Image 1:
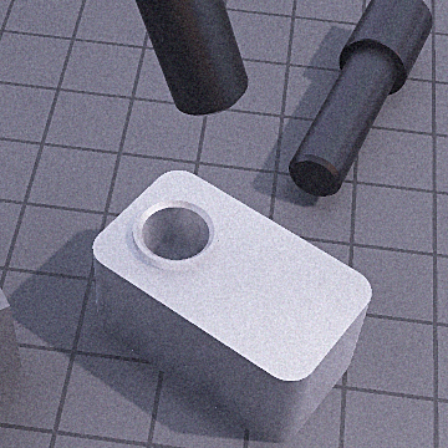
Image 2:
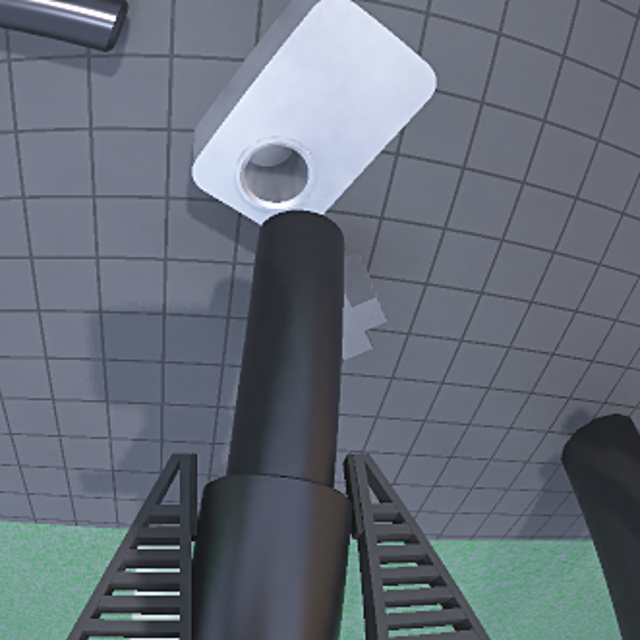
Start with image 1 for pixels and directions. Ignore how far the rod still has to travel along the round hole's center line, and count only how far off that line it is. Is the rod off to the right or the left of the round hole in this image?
The right
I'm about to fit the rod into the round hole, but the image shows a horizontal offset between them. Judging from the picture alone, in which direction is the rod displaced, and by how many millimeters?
Right, 9.0 mm.
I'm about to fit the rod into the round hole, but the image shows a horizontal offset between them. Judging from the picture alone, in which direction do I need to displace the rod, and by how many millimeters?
Left, 9.0 mm.
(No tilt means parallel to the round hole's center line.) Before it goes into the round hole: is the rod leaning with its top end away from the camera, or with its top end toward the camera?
away
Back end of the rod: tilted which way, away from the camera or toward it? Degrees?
Away from the camera, 9°
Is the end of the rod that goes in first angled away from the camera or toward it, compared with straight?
toward
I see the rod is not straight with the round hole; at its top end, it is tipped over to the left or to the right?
It is tipped to the left.
